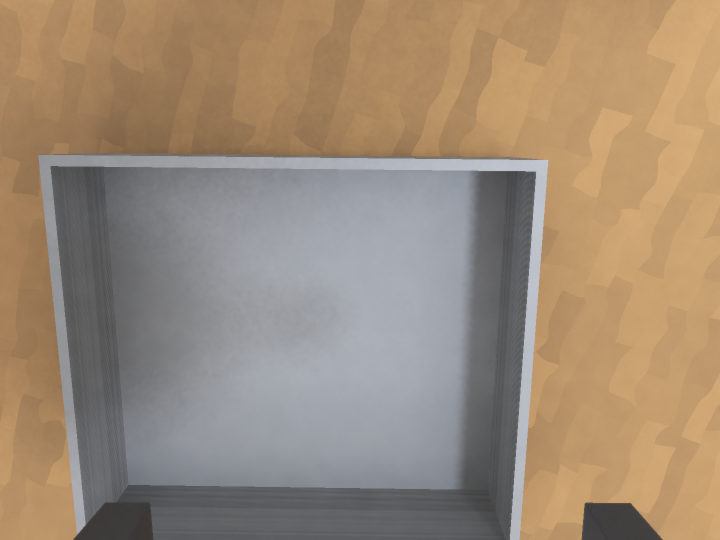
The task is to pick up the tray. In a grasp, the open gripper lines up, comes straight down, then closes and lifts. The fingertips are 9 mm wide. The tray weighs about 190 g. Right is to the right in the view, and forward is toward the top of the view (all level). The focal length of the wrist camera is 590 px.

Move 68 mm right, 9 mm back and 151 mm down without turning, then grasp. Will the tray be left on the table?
No.

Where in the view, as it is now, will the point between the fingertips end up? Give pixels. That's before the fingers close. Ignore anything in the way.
(523, 323)

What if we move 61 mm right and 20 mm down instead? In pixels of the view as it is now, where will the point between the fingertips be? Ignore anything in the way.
(652, 469)

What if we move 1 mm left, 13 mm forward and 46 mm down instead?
(361, 362)
